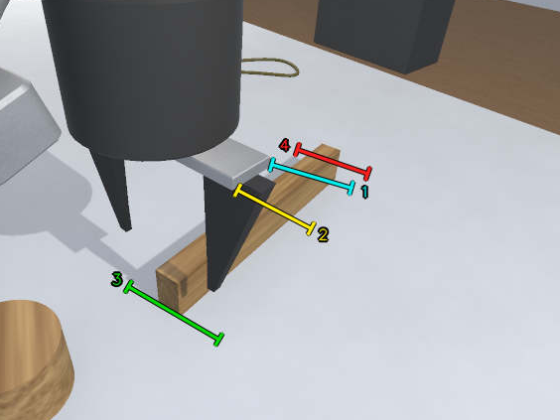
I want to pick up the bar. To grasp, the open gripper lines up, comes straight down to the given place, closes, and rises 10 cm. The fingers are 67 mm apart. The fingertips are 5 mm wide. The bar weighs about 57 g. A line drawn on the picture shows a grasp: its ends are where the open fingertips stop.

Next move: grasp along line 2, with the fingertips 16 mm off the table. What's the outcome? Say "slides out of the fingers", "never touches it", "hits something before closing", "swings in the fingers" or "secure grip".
secure grip
